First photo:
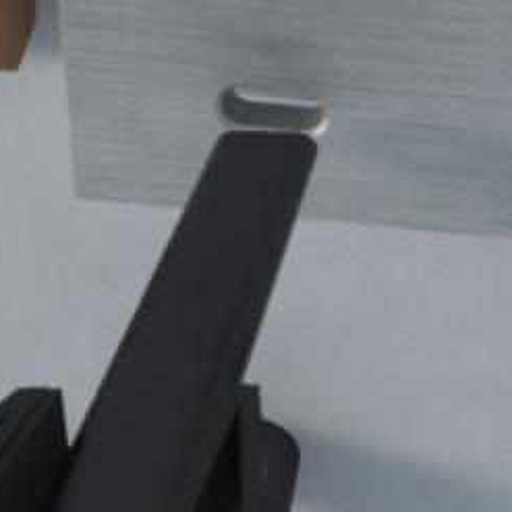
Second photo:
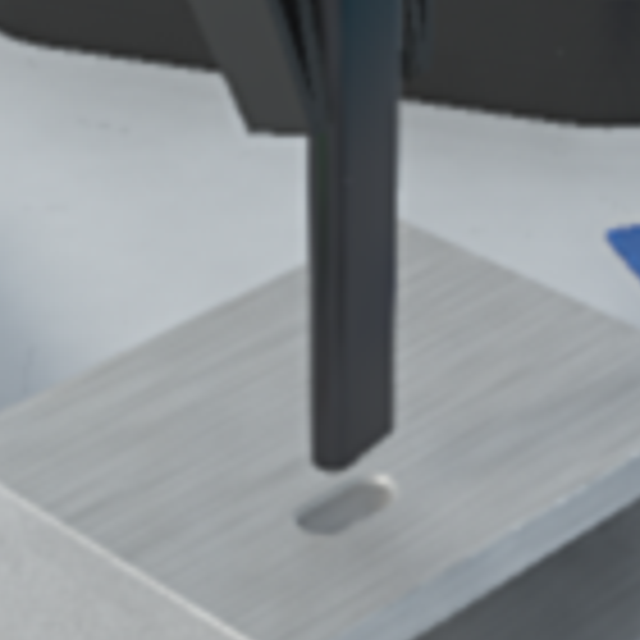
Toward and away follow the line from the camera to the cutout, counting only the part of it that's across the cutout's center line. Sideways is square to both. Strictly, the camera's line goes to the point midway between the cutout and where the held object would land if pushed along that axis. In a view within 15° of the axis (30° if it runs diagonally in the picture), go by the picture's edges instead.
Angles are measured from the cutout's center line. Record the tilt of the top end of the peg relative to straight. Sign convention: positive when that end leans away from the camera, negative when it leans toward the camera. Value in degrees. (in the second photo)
-3°
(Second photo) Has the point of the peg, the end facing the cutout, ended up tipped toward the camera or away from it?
Away from it
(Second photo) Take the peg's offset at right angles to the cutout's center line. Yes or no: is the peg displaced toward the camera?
No
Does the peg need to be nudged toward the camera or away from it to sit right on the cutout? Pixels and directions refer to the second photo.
Toward it
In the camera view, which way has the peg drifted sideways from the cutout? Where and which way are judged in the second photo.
To the right
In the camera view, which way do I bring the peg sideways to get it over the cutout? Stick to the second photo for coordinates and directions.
To the left
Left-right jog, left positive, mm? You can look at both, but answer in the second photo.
0.7 mm
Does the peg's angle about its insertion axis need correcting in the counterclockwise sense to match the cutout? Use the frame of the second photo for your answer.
No.
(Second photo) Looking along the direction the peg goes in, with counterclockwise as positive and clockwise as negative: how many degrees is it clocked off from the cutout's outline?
8°
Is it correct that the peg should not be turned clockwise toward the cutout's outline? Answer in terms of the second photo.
No
